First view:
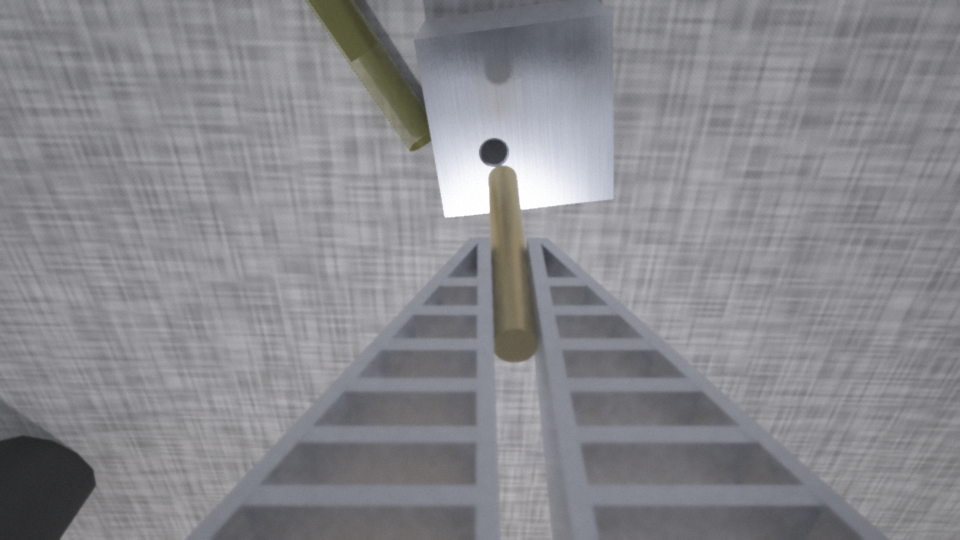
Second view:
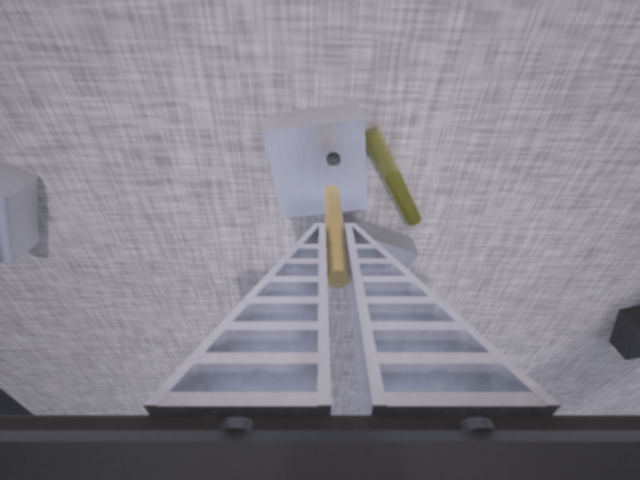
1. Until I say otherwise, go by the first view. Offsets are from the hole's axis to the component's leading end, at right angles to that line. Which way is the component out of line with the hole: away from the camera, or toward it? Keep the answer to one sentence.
It is out of line toward the camera.
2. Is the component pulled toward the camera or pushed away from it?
pulled
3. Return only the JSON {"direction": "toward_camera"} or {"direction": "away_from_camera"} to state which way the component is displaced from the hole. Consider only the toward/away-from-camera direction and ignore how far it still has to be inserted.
{"direction": "toward_camera"}
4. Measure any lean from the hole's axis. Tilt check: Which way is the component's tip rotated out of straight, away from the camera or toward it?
The tip is rotated 2.7° toward the camera.
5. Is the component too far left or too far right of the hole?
right
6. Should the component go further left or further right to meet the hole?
left
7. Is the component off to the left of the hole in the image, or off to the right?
It's off to the right.
